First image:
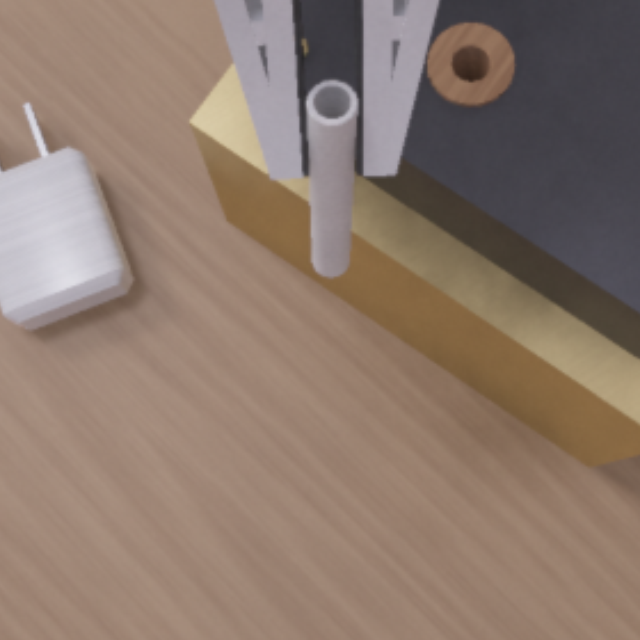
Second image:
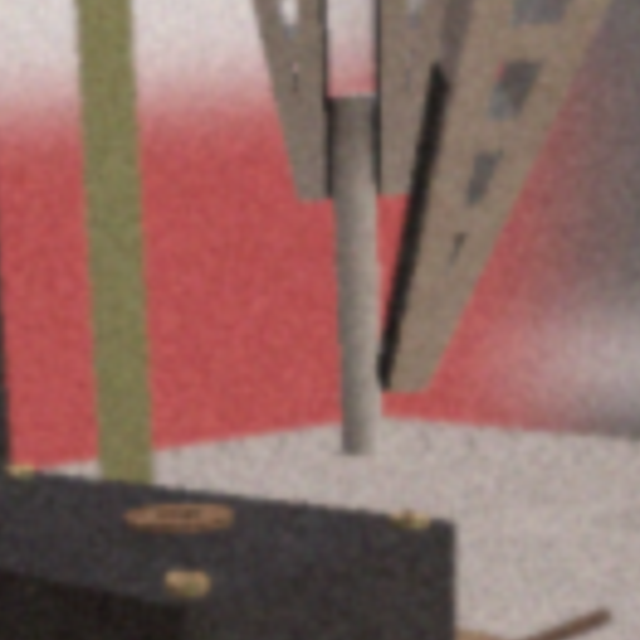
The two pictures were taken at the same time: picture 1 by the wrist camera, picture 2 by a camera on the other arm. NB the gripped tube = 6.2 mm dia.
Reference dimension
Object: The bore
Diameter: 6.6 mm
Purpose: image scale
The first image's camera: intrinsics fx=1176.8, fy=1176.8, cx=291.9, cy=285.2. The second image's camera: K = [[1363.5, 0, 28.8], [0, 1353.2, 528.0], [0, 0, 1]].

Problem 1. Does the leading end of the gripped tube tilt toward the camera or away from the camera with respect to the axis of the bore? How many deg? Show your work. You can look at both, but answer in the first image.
Leading end at (331, 259)
50 mm back along its center line: (332, 118)
If it were straight, that would be at (326, 167)
The difference has a component of 50.5 px away from the camera
At about 7.76 px/mm, that's 50.5 / 7.76 = 6.5 mm
Its tail end leans asin(6.5 / 50) = 7° that way, so its leading end points toward the camera
Answer: 7° toward
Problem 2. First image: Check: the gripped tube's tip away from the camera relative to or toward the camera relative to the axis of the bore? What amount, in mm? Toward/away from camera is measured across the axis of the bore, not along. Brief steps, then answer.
The first image: leading end at (331, 259), bore at (471, 63)
The second image: leading end at (362, 451), bore at (178, 513)
Let g be the gap along the axis, d the offset away from the first image's camera, and s the offset to the right in the first image
s ≈ -18.1 mm
In the first image it looks -36.0 mm out along the axis: 0.39 g + 0.91 d + 0.1 s = -36.0
In the second image it looks 8.7 mm out along the axis: 0.98 g - 0.18 d + 0.06 s = 8.7
Solving: g = 2.9 mm, d = -38.8 mm
Answer: 38.8 mm toward
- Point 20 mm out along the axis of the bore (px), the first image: (484, 12)
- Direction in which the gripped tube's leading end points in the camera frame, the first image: [0.03, 0.33, 0.94]
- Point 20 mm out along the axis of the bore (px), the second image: (172, 369)
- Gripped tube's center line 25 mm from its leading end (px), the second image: (357, 294)
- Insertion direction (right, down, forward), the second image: [0.06, 0.98, 0.20]
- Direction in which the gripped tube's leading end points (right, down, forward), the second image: [0.11, 0.94, 0.31]
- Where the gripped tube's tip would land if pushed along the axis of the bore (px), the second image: (362, 468)
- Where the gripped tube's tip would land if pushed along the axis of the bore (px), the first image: (331, 263)
